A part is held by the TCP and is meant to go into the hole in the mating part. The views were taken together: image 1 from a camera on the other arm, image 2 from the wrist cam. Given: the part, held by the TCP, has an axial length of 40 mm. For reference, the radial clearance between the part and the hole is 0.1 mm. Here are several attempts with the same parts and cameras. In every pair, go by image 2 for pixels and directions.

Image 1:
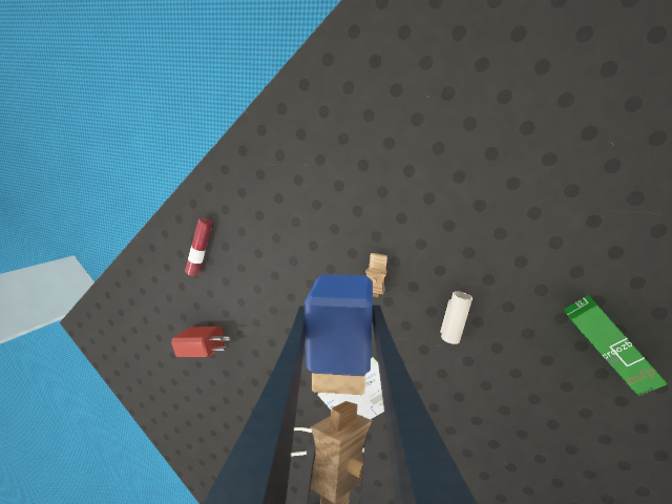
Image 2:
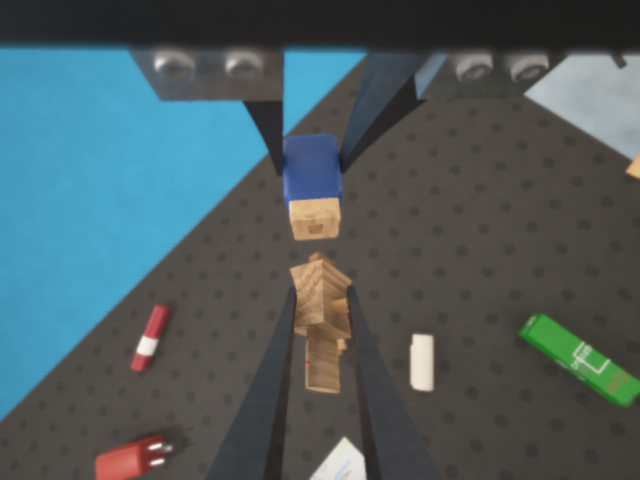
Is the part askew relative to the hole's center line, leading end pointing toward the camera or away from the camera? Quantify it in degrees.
away, 14°

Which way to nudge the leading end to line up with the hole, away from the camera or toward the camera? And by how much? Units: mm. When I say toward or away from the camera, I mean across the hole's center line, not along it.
away, 1.7 mm
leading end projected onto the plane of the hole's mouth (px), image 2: x=319, y=227
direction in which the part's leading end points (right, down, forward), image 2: [-0.02, -0.86, 0.50]

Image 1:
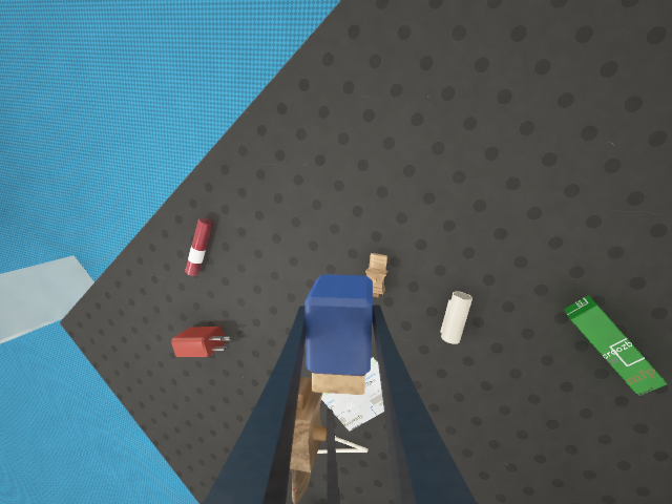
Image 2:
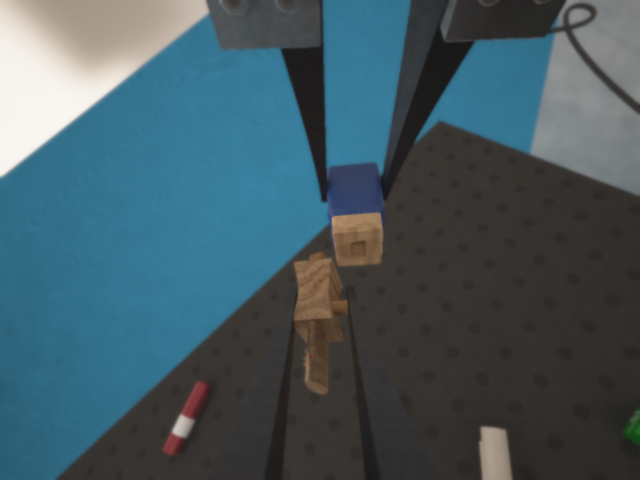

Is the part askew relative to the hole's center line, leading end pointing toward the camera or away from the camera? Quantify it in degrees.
away, 1°
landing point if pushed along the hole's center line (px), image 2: x=319, y=250
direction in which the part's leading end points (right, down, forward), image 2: [0.01, -0.82, 0.57]
